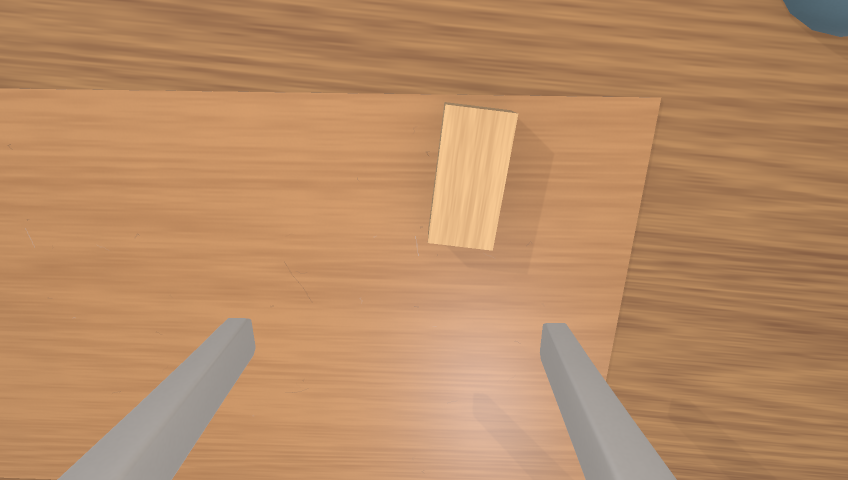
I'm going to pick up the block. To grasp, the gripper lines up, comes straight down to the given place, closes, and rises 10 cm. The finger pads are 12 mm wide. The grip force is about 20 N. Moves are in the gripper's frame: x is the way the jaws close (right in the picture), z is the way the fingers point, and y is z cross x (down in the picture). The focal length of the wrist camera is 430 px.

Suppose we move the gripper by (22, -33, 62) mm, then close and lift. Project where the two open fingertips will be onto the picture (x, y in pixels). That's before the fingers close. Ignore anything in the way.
(364, 170) and (571, 171)

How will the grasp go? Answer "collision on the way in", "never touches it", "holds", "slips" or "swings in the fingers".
holds

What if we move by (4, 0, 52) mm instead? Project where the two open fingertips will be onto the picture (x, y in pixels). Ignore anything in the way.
(317, 260) and (521, 262)
